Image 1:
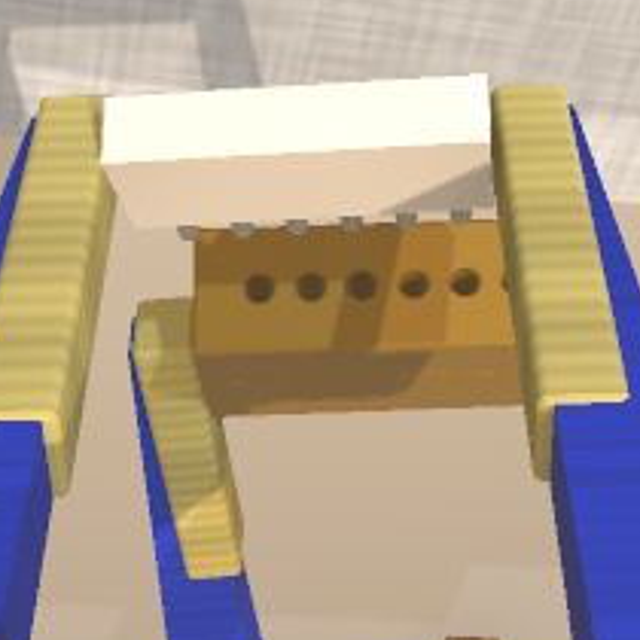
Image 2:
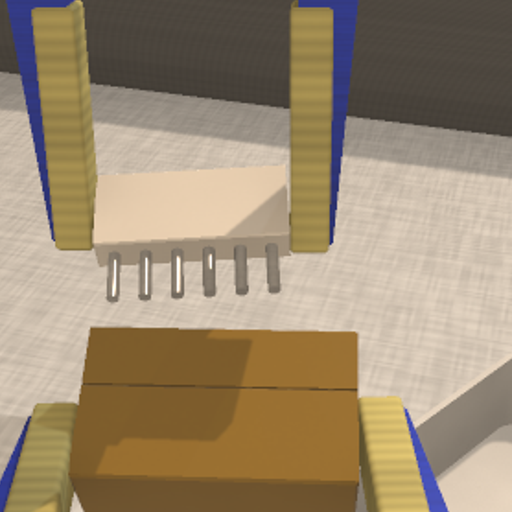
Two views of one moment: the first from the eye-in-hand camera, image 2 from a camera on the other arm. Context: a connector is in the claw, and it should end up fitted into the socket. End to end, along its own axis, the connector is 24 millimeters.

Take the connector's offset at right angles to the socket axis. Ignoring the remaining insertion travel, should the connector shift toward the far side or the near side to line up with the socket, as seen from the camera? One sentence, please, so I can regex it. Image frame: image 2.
It should shift toward the near side.
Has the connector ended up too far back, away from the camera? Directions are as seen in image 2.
Yes
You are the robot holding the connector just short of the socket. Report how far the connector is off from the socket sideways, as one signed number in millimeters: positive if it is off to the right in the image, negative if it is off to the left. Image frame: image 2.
-5.7 mm
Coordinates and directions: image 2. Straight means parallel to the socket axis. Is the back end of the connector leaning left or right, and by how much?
Left, 5°
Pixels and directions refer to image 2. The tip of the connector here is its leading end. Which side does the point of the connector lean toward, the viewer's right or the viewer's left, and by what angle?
The viewer's right, 5°
